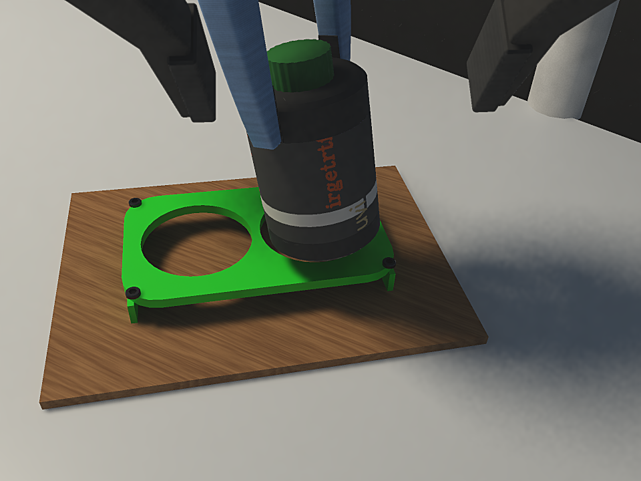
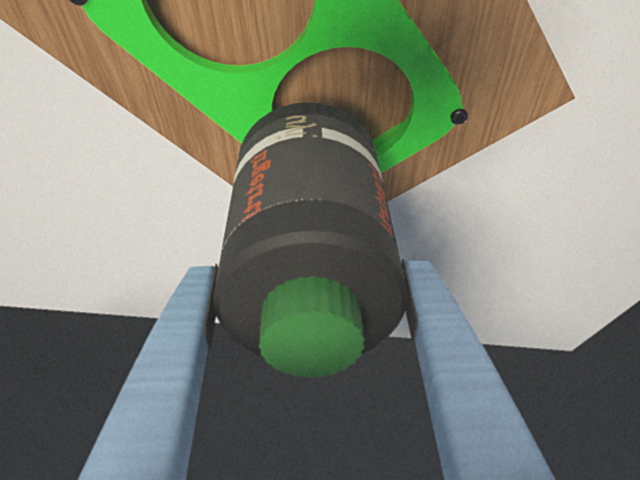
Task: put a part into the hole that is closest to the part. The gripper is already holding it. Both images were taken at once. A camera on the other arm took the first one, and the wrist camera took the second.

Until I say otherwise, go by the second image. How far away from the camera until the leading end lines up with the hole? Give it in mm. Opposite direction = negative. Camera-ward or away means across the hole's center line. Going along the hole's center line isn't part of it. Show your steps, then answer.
The second image: leading end at [307, 164], hole at [342, 113]
The first image: leading end at [324, 229], hole at [312, 226]
Let g be the gap along the axis, d the offset away from the second image's camera, and s the offset to the right in the second image
s ≈ -15.2 mm
In the second image it looks 17.7 mm out along the axis: 0.6 g + 0.8 d + 0.05 s = 17.7
In the first image it looks -1.2 mm out along the axis: 0.78 g - 0.24 d + 0.58 s = -1.2
Solving: g = 13.7 mm, d = 12.8 mm
Final answer: -12.8
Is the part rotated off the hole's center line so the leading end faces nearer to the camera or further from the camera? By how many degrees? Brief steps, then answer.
Leading end at [307, 164]
50 mm back along its center line: [309, 248]
If it were straight, that would be at [311, 268]
The difference has a component of 17.5 px nearer to the camera
At about 1.87 px/mm, that's 17.5 / 1.87 = 9.4 mm
Its rear end leans asin(9.4 / 50) = 11° that way, so its leading end points further from the camera
Final answer: 11 deg further
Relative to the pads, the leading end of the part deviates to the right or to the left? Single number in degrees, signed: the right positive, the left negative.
0
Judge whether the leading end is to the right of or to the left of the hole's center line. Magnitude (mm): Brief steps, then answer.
Leading end at [307, 164], hole at [342, 113]
Gap along the axis ≈ 13.8 mm
Pushed straight in, it lands at [306, 141]
Its miss has a component of 38.0 px to the left
Scale that way ≈ 2.5 px/mm
Offset = 38.0 / 2.5 = 15.2 mm
Final answer: 15.2 mm left
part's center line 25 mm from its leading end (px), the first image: [318, 185]
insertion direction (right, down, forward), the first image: [-0.04, 0.76, 0.65]
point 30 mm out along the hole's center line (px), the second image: [348, 165]
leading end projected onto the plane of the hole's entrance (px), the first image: [323, 250]
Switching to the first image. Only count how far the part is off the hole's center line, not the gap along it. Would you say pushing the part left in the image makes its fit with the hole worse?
No
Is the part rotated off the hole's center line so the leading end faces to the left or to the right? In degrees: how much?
10 deg right
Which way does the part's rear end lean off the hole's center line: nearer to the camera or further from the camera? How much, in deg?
4 deg further
